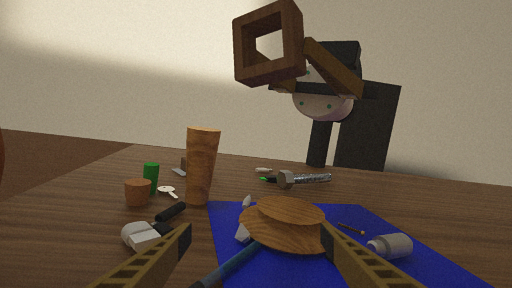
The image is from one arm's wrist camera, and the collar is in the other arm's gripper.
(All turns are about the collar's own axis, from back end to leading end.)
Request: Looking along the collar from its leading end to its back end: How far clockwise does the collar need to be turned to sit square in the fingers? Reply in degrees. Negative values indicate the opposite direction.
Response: 16
